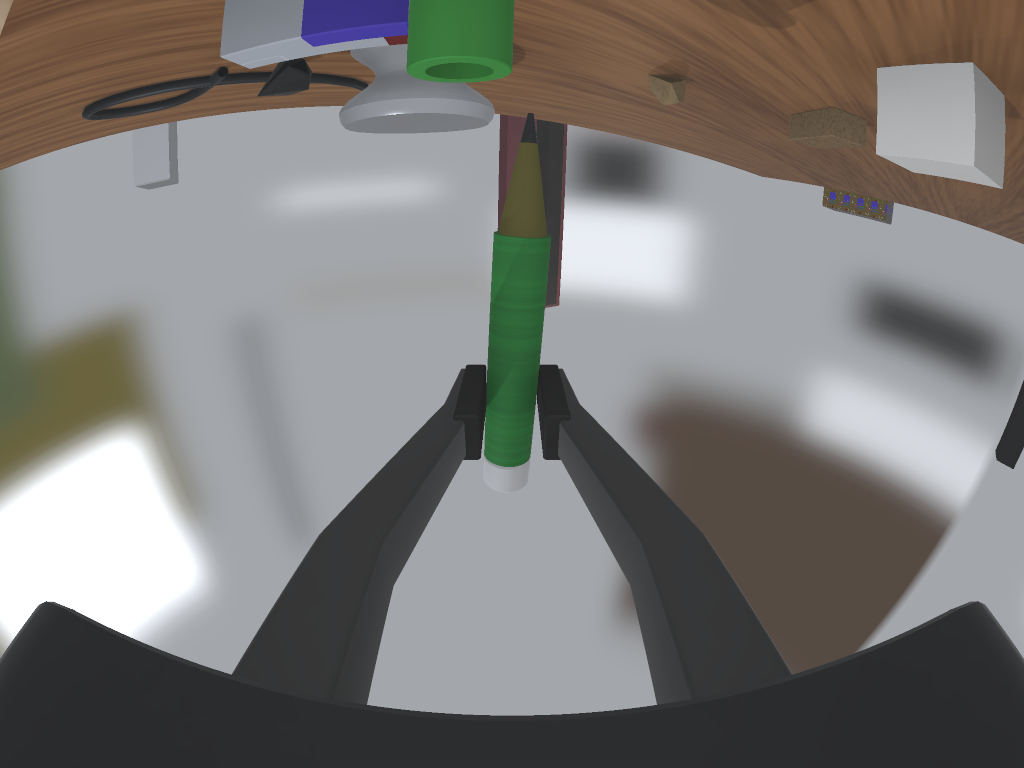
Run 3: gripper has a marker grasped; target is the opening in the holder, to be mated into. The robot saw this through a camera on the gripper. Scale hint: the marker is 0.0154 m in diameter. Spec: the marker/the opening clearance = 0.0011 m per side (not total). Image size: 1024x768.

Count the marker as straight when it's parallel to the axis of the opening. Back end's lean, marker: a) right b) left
b
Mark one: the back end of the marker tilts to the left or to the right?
left
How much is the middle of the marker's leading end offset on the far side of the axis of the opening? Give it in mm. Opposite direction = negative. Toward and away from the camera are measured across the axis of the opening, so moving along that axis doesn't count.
0.3
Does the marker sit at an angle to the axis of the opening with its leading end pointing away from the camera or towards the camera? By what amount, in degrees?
towards, 1 deg
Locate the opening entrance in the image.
[459, 71]
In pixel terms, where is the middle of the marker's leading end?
[530, 113]
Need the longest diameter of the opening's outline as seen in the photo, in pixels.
69 px
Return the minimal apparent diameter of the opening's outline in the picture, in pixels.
16 px
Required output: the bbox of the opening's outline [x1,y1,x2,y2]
[424, 62, 493, 79]
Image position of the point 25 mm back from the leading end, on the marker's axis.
[524, 205]
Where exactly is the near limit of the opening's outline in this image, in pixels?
[456, 62]
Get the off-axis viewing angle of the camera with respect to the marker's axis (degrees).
81 deg
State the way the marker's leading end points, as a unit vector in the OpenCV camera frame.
[0.06, -0.89, -0.45]
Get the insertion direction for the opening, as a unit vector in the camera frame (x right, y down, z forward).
[0.02, -0.90, -0.43]
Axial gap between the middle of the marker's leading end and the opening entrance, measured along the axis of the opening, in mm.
11.4 mm
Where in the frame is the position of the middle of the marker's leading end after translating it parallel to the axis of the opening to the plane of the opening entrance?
[531, 72]
